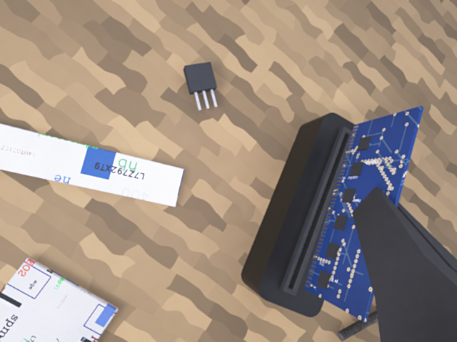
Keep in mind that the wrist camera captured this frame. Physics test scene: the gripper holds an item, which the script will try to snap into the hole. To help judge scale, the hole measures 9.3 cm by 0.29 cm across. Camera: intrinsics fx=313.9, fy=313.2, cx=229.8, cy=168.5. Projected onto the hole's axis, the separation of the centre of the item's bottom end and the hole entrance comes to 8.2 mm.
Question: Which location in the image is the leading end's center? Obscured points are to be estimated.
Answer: [331, 203]
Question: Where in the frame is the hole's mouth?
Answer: [321, 207]
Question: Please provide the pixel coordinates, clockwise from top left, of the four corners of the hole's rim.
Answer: [345, 133], [349, 136], [293, 287], [289, 285]
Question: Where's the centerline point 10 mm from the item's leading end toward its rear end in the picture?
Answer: [343, 204]
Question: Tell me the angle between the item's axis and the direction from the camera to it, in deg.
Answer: 36
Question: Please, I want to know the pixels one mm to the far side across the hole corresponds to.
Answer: 1.6
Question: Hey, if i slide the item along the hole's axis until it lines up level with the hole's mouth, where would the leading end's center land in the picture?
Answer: [322, 202]
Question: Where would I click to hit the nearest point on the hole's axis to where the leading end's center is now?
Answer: [329, 207]
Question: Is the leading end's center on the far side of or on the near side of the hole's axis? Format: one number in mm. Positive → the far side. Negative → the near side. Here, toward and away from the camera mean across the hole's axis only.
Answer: +1
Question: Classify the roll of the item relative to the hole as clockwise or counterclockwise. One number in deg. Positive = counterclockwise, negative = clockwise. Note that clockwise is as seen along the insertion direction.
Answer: +3
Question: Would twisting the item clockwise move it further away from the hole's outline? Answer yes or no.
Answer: No
